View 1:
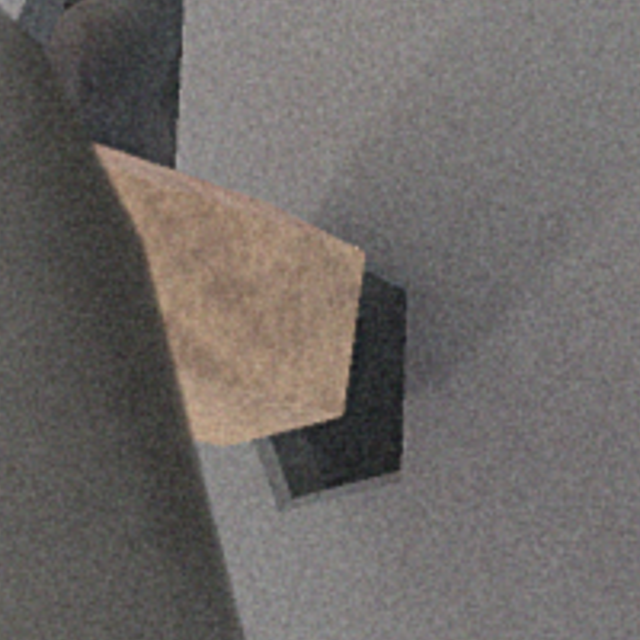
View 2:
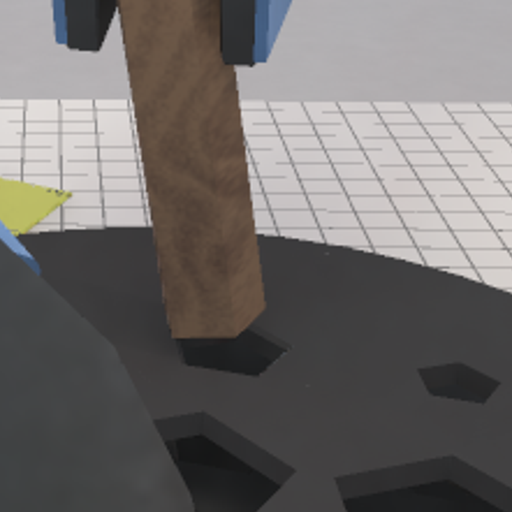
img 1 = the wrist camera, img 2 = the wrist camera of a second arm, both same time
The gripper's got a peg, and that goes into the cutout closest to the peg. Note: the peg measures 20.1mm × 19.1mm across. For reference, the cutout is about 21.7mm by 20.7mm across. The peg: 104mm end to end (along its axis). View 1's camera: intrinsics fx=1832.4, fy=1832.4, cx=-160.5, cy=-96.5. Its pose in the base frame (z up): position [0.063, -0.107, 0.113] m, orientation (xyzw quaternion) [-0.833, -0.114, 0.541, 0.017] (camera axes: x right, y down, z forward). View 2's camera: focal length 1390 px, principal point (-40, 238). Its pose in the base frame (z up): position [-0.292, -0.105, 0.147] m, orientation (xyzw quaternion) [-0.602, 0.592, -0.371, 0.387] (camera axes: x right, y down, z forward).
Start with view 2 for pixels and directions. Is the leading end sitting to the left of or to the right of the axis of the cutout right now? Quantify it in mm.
Left, 3.7 mm
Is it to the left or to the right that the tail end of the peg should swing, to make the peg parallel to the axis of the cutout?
Right
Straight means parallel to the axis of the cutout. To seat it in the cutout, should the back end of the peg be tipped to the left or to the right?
right
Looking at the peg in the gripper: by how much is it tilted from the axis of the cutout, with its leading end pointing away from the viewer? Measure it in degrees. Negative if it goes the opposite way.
-1
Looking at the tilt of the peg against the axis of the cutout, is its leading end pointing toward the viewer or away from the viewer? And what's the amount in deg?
Toward, 1°
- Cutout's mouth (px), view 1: (316, 368)
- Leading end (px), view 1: (277, 325)
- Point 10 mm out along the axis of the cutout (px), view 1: (217, 362)
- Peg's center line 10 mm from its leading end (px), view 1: (185, 298)
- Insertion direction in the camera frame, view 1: [0.90, 0.15, 0.41]
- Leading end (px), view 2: (212, 319)
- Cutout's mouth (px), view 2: (229, 345)
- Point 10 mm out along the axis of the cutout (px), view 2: (232, 300)
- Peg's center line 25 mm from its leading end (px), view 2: (195, 202)
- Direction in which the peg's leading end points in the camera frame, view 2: [0.19, 0.91, 0.37]
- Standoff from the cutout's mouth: 5.6 mm
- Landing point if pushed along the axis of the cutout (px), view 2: (210, 343)
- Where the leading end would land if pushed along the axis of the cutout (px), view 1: (332, 329)
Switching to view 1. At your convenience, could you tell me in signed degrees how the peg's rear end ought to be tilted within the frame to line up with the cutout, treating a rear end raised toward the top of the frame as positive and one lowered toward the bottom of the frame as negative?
-9°
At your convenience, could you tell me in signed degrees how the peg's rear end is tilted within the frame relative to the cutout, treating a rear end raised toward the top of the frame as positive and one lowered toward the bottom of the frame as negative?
+9°
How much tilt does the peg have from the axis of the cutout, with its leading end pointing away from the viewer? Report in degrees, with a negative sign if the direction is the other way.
6
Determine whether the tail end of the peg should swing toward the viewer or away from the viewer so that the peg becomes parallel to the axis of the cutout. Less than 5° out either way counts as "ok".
Away
